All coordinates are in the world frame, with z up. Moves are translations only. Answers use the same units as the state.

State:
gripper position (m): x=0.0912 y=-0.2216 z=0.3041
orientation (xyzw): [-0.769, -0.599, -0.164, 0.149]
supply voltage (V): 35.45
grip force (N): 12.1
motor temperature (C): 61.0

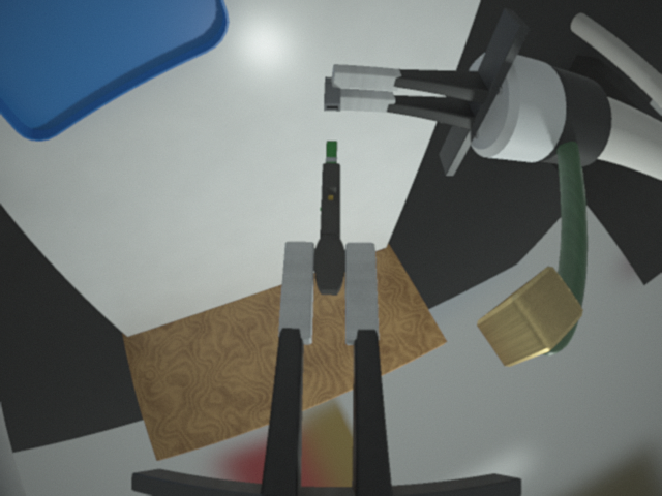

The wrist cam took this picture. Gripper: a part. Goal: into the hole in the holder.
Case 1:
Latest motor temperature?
61.0 C
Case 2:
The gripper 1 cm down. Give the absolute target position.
x=0.0912 y=-0.2216 z=0.2941
